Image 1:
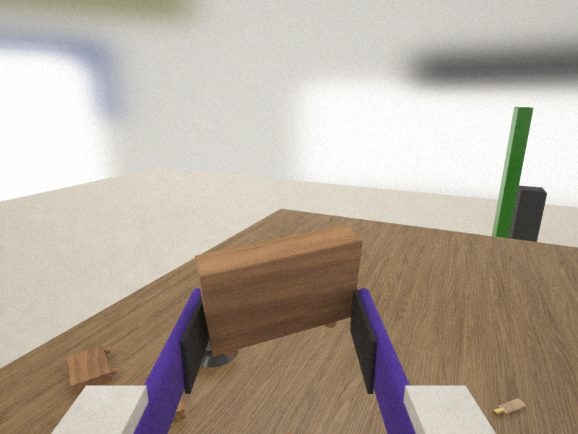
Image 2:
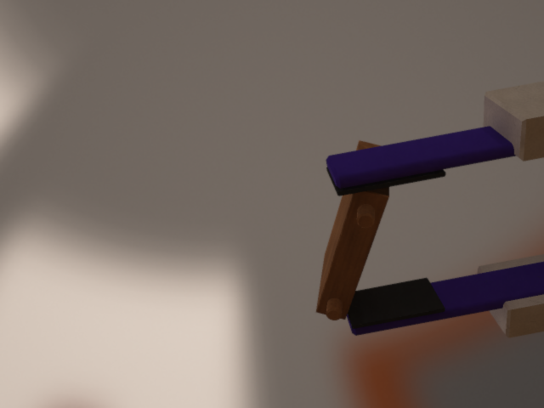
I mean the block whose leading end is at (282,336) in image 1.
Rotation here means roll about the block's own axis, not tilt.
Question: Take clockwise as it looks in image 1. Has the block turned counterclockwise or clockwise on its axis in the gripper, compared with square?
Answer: counterclockwise

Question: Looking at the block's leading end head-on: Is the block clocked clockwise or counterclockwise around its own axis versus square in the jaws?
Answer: clockwise

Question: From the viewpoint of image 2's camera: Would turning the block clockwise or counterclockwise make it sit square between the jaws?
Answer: counterclockwise
